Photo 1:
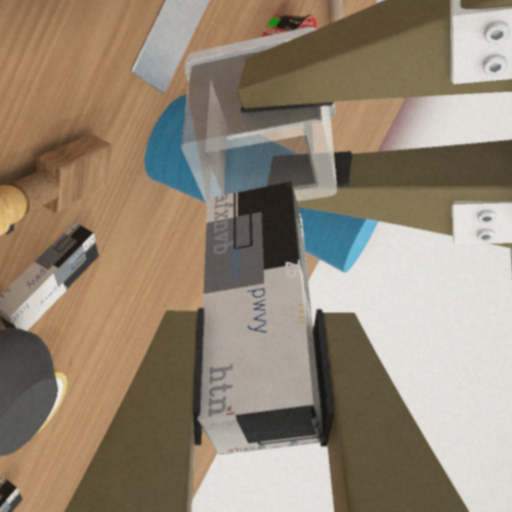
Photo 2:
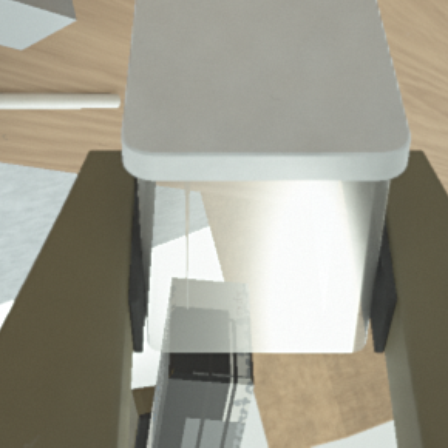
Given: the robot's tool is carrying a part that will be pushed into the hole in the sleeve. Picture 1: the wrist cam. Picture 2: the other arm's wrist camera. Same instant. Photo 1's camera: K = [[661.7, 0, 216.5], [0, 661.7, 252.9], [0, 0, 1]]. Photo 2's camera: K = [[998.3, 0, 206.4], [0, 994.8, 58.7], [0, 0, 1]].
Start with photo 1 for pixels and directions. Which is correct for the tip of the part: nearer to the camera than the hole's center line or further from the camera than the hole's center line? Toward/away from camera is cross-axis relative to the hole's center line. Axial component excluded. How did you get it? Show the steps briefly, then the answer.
Photo 1: tip at (255, 207), hole at (261, 170)
Photo 2: tip at (211, 325), hole at (251, 247)
Let g be the gap along the axis, d the offset away from photo 1's camera, and s the offset to the right in photo 1
s ≈ -1.5 mm
In photo 1 it looks 8.7 mm out along the axis: 0.72 g + 0.69 d = 8.7
In photo 2 it looks -5.6 mm across the axis (right is positive): 0.96 d + 0.3 s = -5.6
Solving: g = 17.2 mm, d = -5.4 mm
Answer: nearer
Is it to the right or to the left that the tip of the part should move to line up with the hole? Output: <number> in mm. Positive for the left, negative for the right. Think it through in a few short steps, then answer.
Tip at (255, 207), hole at (261, 170)
Gap along the axis ≈ 17.3 mm
Pushed straight in, it lands at (255, 155)
Its miss has a component of 6.0 px to the left
Scale that way ≈ 3.91 px/mm
Offset = 6.0 / 3.91 = 1.5 mm
Answer: -1.5
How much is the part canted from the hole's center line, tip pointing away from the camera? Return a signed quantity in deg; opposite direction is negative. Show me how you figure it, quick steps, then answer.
If it were straight, the part would be seen about 49° from end-on
It's seen about 42° from end-on
Its tail end leans 49 - 42 = 7° nearer to the camera, so its tip points further from the camera
Answer: 7
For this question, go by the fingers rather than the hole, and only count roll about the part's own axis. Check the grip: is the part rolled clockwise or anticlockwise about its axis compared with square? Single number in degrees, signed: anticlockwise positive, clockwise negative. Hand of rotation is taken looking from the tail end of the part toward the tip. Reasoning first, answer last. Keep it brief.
Across its tip, its midline runs from (217, 215) to (294, 199)
Square in the fingers, that would run from (215, 207) to (294, 207)
So it's rolled about 15° anticlockwise
Answer: 15
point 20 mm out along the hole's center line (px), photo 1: (261, 230)
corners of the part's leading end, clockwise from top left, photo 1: (210, 198), (289, 182), (298, 216), (223, 231)
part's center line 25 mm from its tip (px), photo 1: (257, 286)
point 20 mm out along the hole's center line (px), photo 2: (248, 337)
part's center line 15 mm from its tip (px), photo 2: (199, 390)
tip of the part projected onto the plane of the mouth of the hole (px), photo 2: (211, 245)
